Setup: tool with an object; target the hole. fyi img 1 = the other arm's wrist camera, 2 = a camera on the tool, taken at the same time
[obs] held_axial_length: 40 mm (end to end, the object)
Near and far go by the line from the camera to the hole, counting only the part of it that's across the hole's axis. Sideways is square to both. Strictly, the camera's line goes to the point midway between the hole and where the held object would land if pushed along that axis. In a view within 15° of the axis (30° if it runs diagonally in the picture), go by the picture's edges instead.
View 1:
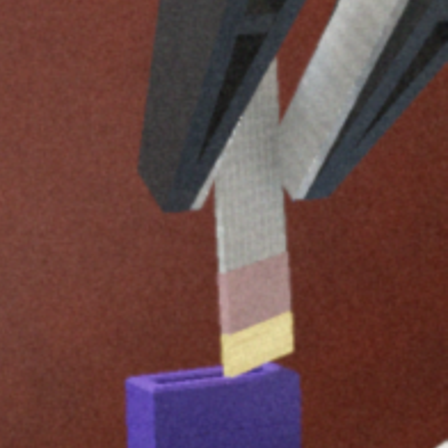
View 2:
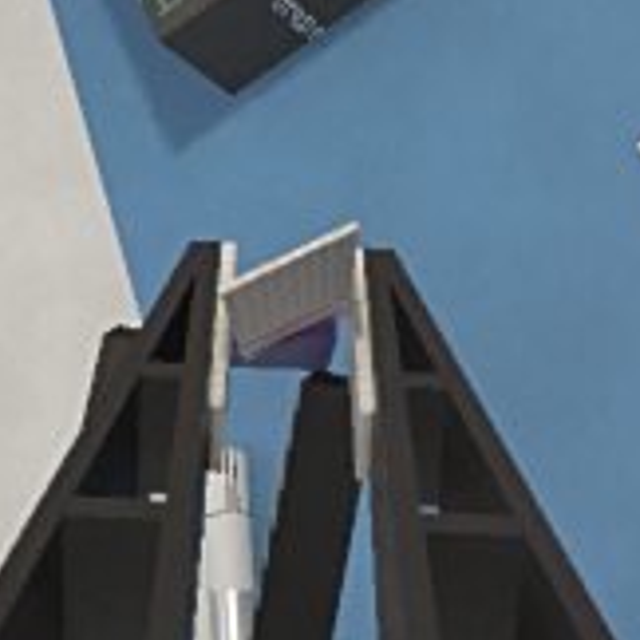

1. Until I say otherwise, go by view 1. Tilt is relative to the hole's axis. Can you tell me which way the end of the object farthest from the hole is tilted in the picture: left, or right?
Left

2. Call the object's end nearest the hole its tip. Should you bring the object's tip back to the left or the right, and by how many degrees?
The left, 2°

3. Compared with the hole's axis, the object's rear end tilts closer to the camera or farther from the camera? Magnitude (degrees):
Closer, 1°

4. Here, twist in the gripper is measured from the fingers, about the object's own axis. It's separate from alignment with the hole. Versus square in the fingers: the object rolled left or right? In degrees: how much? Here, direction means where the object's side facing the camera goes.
Right, 27°

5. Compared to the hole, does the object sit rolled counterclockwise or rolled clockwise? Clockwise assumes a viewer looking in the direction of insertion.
Counterclockwise
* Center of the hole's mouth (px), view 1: (212,374)
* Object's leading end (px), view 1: (259,362)
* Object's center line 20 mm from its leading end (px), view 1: (248,158)
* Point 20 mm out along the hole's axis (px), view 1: (207,171)
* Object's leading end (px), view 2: (296,332)
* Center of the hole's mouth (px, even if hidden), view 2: (257,310)
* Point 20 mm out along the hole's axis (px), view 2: (258,275)
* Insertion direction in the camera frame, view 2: [0.01, 0.38, 0.93]
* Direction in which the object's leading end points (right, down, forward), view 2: [0.05, 0.38, 0.93]
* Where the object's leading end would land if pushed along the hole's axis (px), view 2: (296,333)
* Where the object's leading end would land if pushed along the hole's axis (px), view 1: (259,374)
